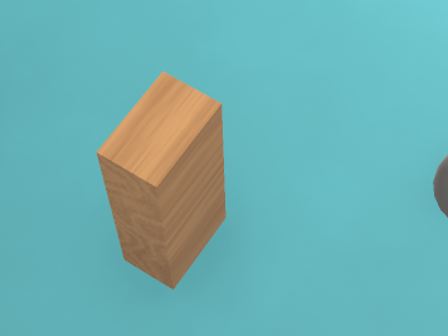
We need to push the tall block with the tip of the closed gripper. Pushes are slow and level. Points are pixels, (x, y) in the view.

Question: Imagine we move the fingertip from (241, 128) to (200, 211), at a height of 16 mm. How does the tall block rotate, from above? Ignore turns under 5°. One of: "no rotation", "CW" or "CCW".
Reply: CW
